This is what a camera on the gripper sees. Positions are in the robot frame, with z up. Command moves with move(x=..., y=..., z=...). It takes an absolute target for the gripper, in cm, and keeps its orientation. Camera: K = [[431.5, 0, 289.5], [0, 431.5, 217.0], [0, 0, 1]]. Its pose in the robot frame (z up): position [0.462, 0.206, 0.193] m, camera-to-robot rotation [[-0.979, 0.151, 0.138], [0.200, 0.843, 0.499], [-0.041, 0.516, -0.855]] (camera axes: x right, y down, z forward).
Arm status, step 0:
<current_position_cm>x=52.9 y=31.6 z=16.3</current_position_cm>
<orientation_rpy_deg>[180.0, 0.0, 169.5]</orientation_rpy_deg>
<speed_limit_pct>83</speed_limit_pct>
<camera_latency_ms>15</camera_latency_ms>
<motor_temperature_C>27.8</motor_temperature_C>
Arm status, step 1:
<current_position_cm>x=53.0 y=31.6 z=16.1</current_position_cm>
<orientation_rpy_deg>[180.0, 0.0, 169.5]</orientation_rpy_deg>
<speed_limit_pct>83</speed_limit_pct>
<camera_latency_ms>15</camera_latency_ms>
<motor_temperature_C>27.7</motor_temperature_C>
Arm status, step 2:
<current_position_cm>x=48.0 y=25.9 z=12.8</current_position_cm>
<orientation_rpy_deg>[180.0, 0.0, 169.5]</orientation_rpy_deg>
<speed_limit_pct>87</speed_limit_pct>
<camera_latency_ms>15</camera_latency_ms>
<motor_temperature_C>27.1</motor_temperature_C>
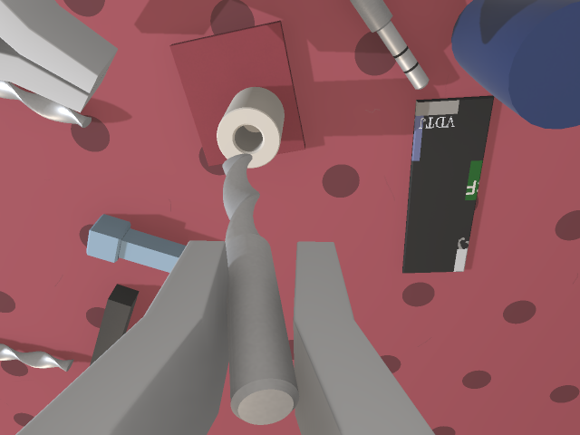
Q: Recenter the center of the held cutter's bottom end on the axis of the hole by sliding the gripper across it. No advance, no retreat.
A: move(x=48.1, y=26.2, z=12.8)

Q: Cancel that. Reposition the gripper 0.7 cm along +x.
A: move(x=48.7, y=25.9, z=12.8)

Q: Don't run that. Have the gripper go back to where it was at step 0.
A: move(x=52.9, y=31.6, z=16.3)
